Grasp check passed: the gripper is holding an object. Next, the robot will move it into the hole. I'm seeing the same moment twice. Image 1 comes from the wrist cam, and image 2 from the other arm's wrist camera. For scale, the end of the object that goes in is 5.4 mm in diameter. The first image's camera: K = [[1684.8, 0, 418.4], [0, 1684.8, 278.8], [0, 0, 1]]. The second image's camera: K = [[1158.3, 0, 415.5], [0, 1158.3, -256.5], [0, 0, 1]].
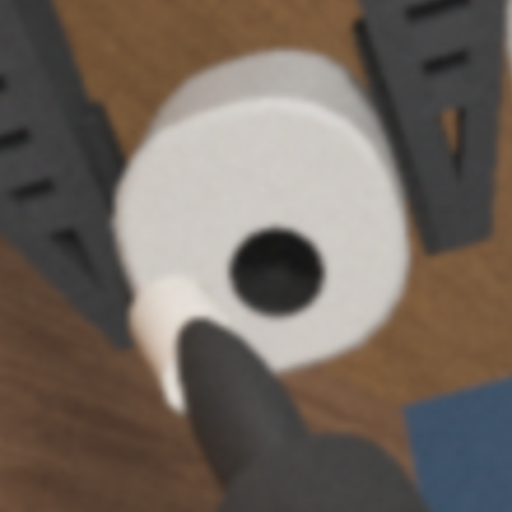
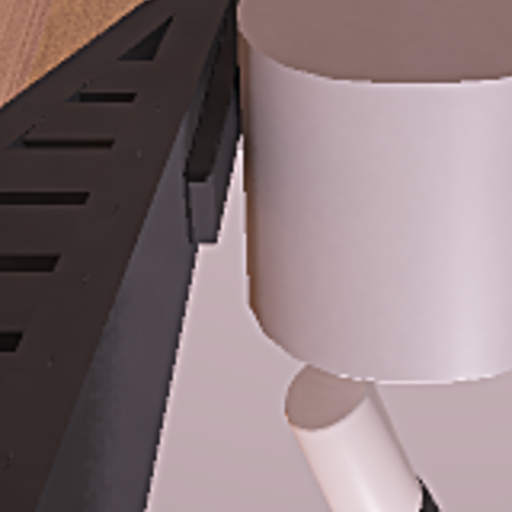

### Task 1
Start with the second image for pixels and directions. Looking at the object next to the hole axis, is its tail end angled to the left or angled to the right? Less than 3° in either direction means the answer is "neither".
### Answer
Right
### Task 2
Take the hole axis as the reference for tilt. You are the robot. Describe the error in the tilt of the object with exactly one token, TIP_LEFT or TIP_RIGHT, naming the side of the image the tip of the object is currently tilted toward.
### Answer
TIP_LEFT
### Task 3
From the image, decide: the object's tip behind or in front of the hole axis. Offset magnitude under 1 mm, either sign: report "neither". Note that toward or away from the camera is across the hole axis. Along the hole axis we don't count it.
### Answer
In front
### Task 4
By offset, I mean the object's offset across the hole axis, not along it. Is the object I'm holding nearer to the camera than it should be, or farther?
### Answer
It's nearer than it should be.
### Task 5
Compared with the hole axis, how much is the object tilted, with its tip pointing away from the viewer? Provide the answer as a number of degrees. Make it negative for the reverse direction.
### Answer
-7
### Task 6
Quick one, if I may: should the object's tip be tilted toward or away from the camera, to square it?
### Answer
Away
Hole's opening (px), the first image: (276, 272)
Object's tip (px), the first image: (172, 316)
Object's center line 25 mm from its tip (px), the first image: (285, 487)
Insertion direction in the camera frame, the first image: [-0.02, -0.32, 0.95]
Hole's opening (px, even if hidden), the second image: (421, 239)
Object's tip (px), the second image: (325, 389)
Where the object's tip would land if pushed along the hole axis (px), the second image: (323, 260)
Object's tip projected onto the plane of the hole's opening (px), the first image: (187, 272)
